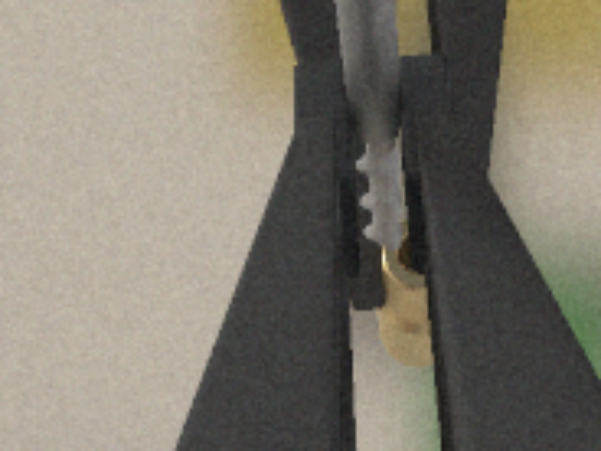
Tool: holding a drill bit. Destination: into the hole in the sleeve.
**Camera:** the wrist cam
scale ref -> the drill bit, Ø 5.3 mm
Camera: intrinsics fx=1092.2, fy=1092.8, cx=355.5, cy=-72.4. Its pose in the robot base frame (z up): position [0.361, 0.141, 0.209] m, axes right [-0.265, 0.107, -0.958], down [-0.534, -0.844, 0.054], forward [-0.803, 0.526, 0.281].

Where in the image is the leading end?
(383, 237)
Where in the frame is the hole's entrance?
(418, 252)
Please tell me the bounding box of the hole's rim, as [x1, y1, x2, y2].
[398, 232, 439, 273]
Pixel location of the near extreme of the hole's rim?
(419, 273)
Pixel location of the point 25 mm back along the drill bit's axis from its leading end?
(379, 176)
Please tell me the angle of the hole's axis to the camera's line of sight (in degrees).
15.7
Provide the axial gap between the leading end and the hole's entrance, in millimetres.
7.6
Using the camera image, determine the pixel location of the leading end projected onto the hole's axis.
(418, 236)
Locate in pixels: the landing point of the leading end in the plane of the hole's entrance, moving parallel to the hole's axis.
(384, 252)
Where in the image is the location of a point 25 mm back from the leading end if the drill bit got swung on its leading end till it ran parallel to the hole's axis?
(379, 176)
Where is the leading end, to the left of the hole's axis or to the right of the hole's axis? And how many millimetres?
4.9 mm left
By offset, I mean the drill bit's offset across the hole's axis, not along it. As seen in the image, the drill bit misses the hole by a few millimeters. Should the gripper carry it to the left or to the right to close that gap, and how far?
To the right, 4.9 mm
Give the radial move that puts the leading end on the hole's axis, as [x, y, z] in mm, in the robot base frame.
[-1.1, 0.5, -4.8]
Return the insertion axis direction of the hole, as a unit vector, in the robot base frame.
[-0.97, 0.00, 0.23]
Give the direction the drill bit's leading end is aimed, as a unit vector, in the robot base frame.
[-0.97, 0.00, 0.23]
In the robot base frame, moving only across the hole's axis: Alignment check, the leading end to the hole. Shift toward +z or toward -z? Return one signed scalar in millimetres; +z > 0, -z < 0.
-4.8
